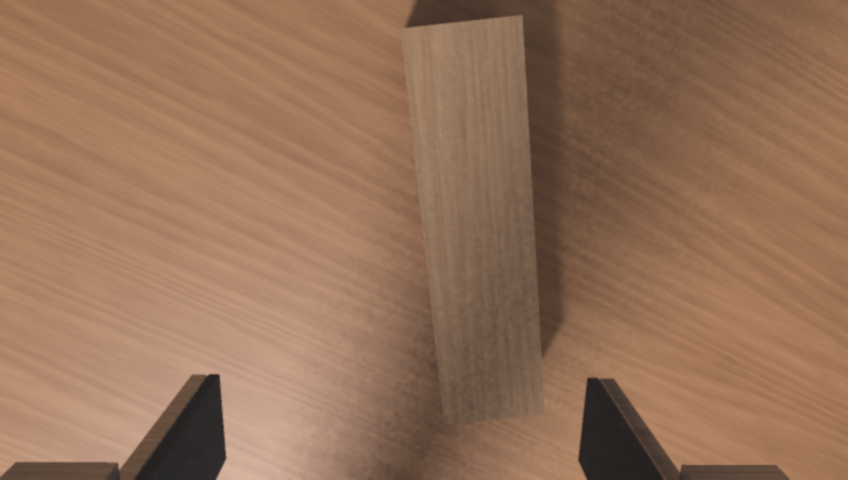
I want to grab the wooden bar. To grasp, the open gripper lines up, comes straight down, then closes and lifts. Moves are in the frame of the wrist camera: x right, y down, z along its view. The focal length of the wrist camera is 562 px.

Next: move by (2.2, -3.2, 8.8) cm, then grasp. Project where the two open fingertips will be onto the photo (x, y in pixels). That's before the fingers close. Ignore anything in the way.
(377, 245) and (574, 248)

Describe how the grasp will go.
It's held firmly, and lifts cleanly.

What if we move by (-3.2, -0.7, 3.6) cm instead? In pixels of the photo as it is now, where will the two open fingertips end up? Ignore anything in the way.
(148, 343) and (418, 345)

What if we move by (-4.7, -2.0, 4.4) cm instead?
(107, 291) and (364, 294)

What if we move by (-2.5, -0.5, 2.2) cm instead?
(149, 365) and (447, 368)
